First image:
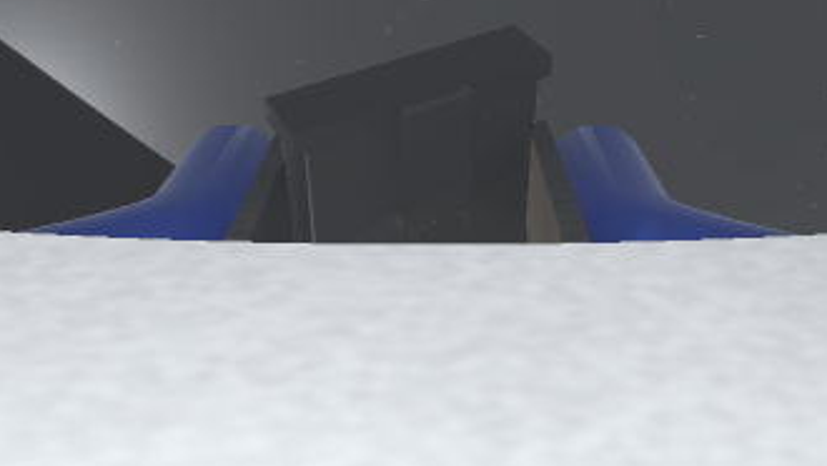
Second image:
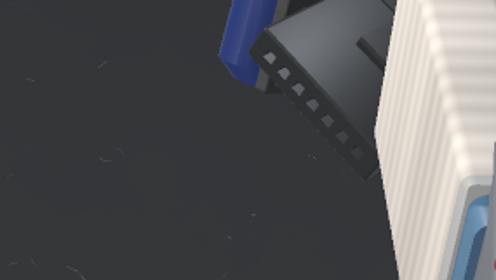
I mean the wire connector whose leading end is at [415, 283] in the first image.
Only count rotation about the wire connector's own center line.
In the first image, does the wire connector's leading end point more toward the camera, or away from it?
Away

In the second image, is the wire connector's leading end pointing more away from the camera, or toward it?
Toward

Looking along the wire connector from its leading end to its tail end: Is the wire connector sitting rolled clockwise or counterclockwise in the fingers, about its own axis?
Clockwise
